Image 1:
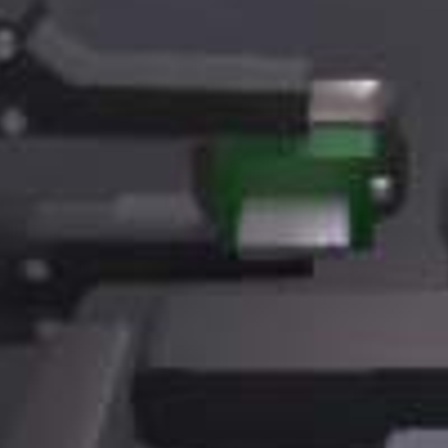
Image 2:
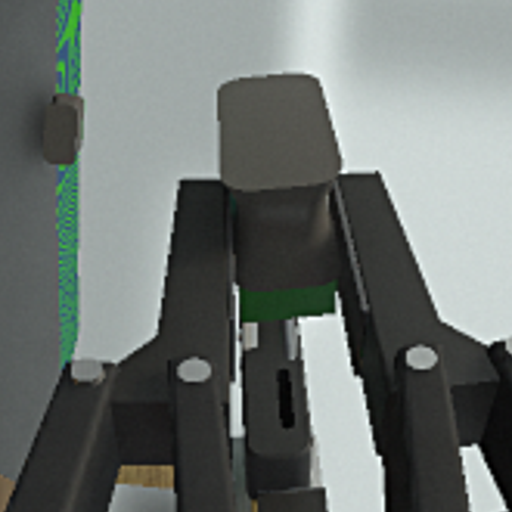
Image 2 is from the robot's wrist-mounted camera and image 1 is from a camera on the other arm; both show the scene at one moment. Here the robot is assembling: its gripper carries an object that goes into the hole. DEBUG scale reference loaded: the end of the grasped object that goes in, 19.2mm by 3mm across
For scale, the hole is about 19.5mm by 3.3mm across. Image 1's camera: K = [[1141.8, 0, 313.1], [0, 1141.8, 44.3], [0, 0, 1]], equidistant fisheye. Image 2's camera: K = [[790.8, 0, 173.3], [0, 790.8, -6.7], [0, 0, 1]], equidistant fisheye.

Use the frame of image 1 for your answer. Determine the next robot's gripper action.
Tilt the object's tail end 2.2 degrees to the near side, pivoting on its leading end. Move the object 2.7 mm left and 0.7 mm to the far side. Then guide it straight in.
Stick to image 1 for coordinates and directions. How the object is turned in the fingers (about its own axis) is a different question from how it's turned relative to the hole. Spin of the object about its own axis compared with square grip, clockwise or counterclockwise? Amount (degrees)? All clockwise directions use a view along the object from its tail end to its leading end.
0.0 degrees
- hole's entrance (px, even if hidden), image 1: (267, 320)
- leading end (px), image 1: (291, 251)
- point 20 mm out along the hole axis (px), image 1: (274, 253)
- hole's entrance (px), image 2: (285, 397)
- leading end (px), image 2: (286, 331)
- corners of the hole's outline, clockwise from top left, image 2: (275, 369), (289, 368), (295, 427), (280, 428)
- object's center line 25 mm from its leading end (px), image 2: (282, 246)
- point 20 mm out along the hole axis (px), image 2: (286, 341)
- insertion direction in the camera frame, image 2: [0.08, 0.93, 0.35]
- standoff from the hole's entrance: 20.3 mm
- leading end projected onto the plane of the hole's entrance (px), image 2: (286, 389)
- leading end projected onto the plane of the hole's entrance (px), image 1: (285, 318)
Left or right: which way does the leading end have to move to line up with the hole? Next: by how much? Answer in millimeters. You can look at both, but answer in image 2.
left, 0.2 mm
